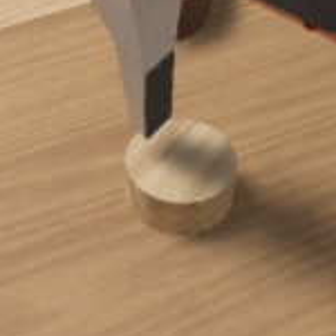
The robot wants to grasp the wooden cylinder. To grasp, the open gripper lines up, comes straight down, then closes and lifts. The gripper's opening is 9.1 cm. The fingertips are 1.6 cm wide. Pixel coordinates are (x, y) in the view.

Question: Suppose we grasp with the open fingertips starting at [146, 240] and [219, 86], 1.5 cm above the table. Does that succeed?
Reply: Yes.
